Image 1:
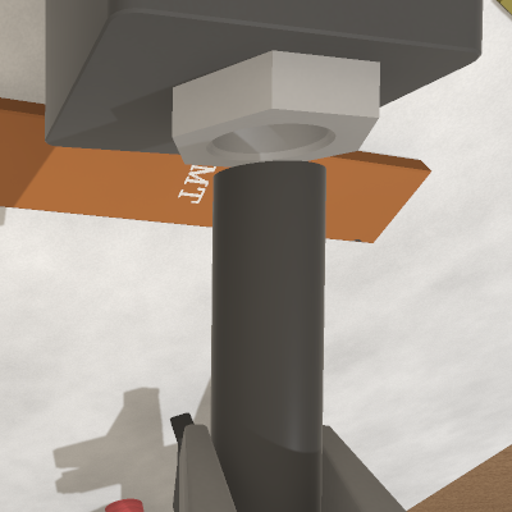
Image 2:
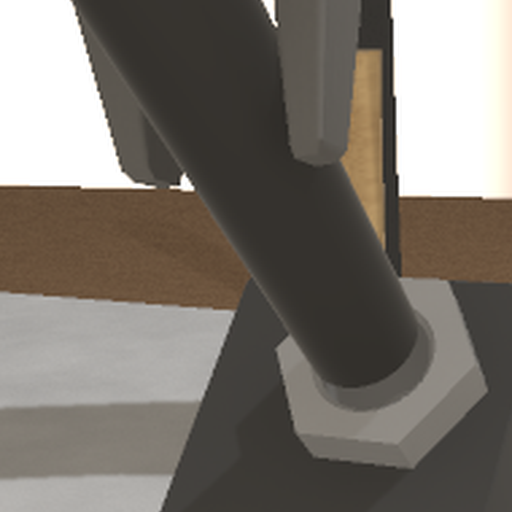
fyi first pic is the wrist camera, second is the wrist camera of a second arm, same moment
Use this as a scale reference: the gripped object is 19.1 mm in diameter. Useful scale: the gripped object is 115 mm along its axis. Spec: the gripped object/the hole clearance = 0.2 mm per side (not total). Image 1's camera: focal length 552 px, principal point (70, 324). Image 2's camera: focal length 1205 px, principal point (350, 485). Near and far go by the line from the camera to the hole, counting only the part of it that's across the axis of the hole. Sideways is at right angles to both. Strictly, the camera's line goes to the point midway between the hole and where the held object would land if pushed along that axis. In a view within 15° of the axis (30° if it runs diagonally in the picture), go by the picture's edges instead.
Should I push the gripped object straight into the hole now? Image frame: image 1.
Yes. It's lined up and straight, so guide it straight in.
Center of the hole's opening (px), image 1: (268, 144)
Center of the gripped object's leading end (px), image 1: (267, 175)
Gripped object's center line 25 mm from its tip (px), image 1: (266, 314)
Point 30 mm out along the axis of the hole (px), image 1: (266, 311)
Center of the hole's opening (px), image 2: (372, 355)
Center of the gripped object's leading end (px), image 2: (361, 337)
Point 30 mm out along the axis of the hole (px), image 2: (310, 246)
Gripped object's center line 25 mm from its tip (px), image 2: (308, 244)
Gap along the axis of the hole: 5 mm
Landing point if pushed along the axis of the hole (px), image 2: (372, 355)
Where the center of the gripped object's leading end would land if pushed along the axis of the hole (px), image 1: (268, 144)
